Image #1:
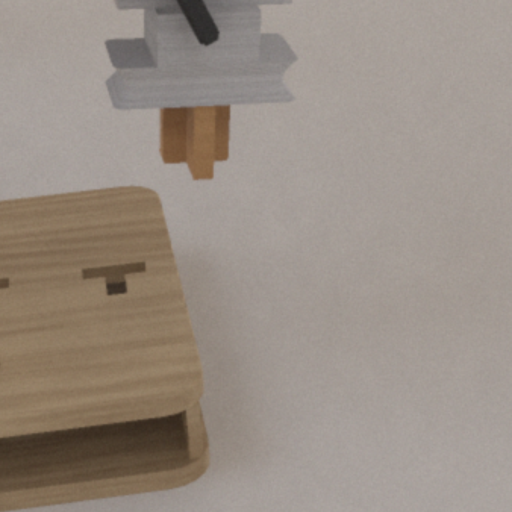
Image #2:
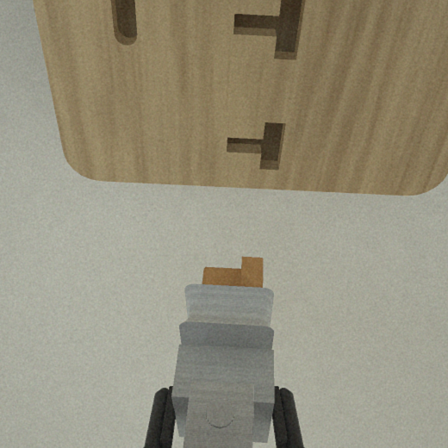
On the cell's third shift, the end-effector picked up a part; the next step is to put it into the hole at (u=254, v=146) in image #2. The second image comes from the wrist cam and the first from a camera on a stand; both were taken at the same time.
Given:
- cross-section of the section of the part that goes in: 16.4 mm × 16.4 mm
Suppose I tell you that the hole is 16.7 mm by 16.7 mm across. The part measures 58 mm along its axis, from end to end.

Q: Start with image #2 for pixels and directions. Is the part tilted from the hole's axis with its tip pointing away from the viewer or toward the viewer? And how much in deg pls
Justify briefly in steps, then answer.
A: Tip at (232,273)
30 mm back along its center line: (226,372)
If it were straight, that would be at (232,367)
The difference has a component of 5.6 px away from the viewer
At about 2.25 px/mm, that's 5.6 / 2.25 = 2.5 mm
Its rear end leans asin(2.5 / 30) = 5° that way, so its tip points toward the viewer
So: toward, 5°
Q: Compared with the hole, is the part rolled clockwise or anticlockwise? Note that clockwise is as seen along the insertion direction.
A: anticlockwise
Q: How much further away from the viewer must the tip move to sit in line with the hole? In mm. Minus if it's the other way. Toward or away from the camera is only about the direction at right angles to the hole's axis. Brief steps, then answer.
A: Image #2: tip at (232,273), hole at (254,146)
Image #1: tip at (197,166), hole at (115,279)
Let g be the gap along the axis, d the offset away from image #2's camera, and s the offset to the right in image #2
s ≈ -7.3 mm
In image #2 it looks 35.3 mm out along the axis: 0.55 g + 0.83 d + 0.04 s = 35.3
In image #1 it looks 25.2 mm out along the axis: 0.89 g + 0.05 d + 0.45 s = 25.2
Solving: g = 30.7 mm, d = 22.5 mm
So: -22.5
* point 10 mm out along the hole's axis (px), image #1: (111,244)
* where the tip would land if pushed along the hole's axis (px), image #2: (232,203)
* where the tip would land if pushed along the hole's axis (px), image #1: (206,277)
